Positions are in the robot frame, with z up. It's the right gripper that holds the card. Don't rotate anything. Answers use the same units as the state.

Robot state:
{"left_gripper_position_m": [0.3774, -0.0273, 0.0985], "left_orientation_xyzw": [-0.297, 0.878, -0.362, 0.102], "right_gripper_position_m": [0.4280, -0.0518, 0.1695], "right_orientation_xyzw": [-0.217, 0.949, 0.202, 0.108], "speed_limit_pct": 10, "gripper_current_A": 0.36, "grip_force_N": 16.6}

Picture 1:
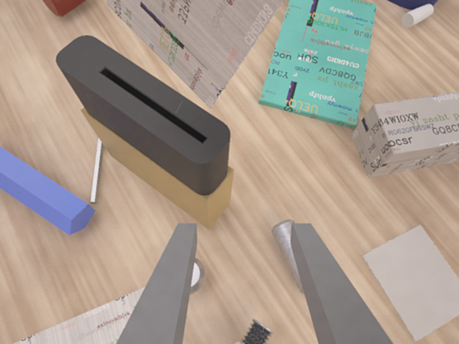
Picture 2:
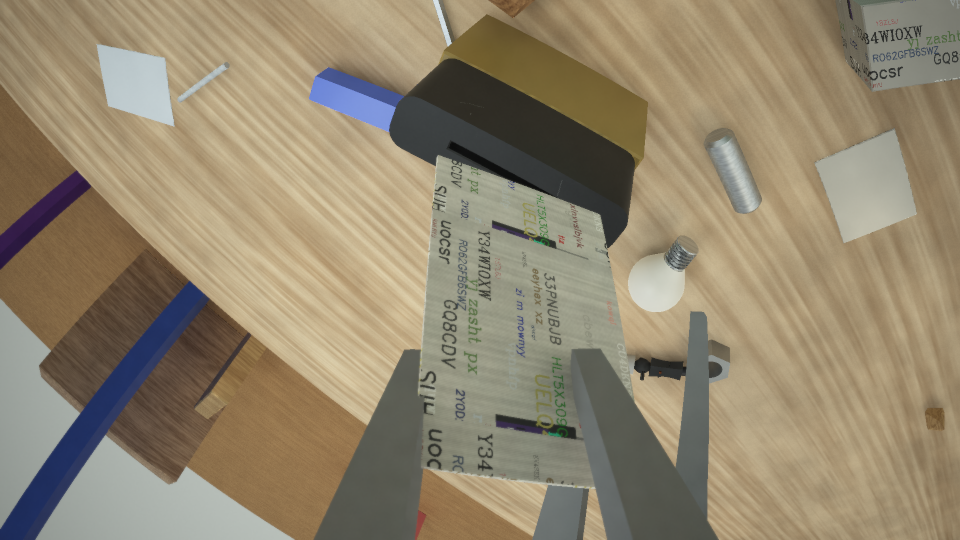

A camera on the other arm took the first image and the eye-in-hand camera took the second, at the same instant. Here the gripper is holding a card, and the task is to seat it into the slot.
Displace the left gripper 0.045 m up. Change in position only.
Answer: [0.0000, 0.0000, 0.0450]
